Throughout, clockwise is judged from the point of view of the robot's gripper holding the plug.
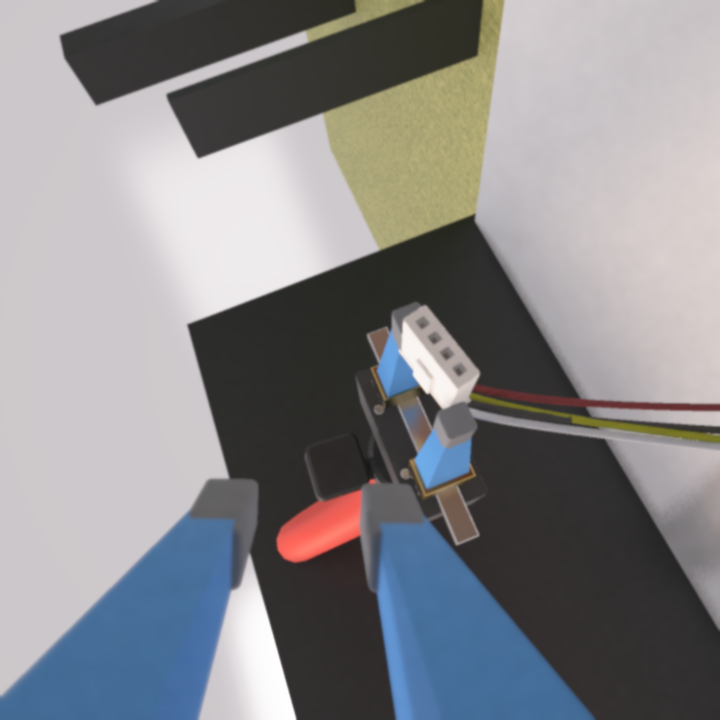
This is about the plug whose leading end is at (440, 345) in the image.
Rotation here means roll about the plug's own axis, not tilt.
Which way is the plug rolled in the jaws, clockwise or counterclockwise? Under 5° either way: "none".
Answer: Clockwise
